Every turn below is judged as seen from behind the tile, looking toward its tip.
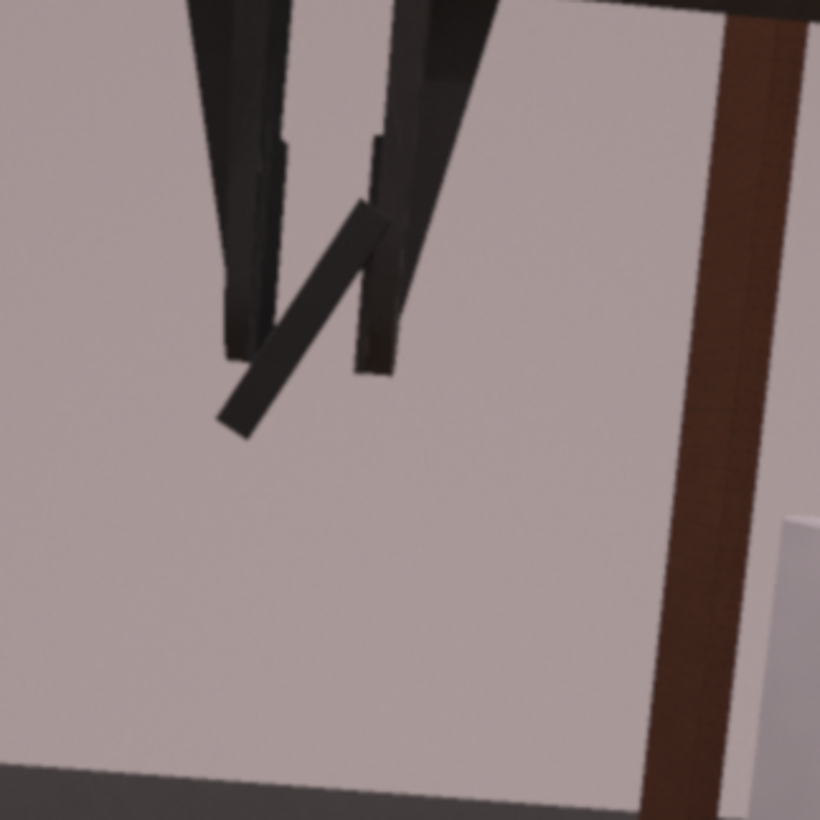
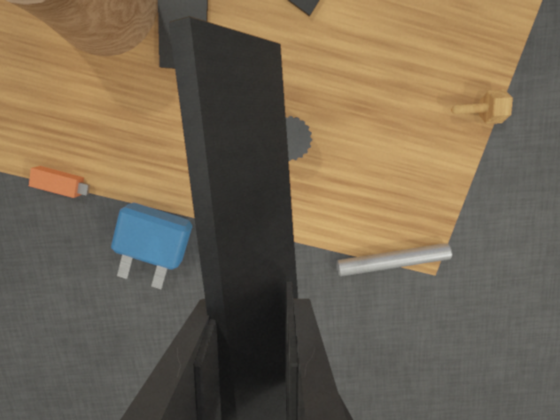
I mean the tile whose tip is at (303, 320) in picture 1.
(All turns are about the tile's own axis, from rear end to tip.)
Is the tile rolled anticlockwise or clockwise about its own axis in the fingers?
Anticlockwise
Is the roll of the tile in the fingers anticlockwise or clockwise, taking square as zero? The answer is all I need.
Anticlockwise
